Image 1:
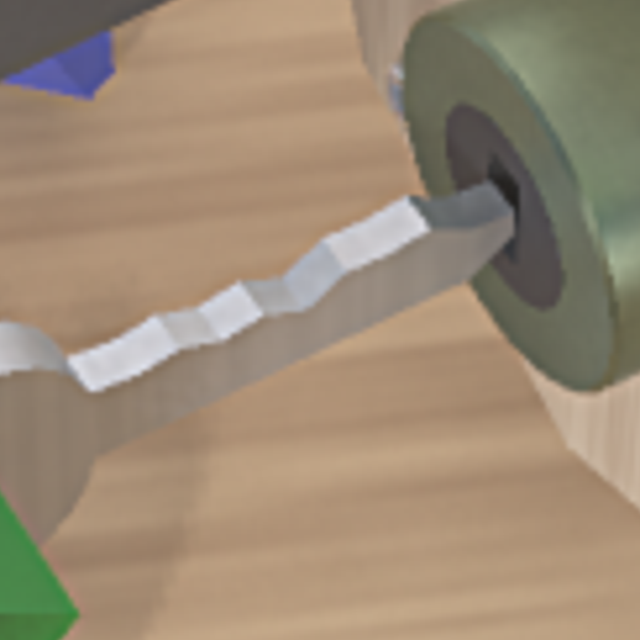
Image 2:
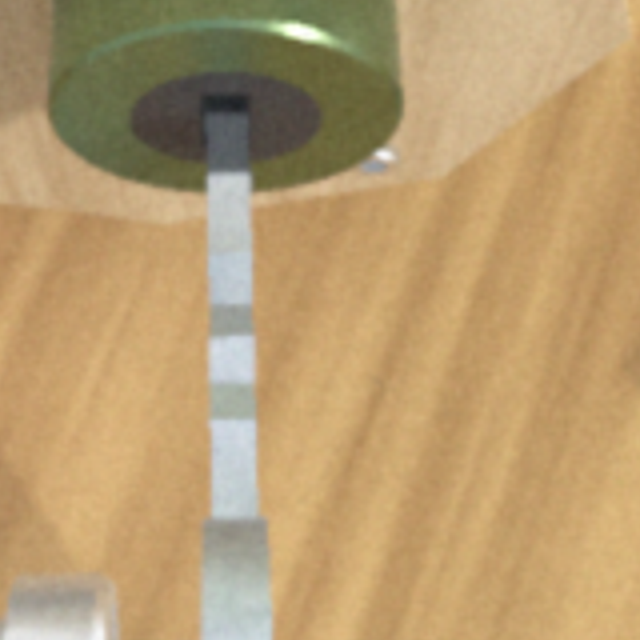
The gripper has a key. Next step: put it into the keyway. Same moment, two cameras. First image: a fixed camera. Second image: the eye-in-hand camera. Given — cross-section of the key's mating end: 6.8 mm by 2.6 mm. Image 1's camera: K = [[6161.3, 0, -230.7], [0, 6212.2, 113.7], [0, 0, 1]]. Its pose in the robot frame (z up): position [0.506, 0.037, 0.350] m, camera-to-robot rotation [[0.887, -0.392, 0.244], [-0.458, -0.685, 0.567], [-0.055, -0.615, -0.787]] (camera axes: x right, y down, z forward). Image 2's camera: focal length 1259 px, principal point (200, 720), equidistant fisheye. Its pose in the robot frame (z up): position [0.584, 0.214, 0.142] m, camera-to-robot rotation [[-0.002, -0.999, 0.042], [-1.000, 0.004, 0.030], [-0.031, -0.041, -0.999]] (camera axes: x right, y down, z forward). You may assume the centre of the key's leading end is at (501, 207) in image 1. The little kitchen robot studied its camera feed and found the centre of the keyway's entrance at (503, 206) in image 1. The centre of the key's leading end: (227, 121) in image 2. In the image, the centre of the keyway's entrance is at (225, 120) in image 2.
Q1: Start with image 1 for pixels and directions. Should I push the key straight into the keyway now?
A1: Yes. It's lined up and straight, so slide it straight in.
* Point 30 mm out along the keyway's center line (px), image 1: (44, 420)
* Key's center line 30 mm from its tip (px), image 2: (235, 561)
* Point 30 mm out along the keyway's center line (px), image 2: (229, 558)
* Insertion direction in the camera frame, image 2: [0.00, -1.00, 0.04]
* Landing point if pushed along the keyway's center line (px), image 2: (227, 119)
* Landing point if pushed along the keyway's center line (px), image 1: (504, 206)
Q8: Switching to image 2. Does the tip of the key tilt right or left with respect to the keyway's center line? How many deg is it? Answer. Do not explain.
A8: Left, 1°
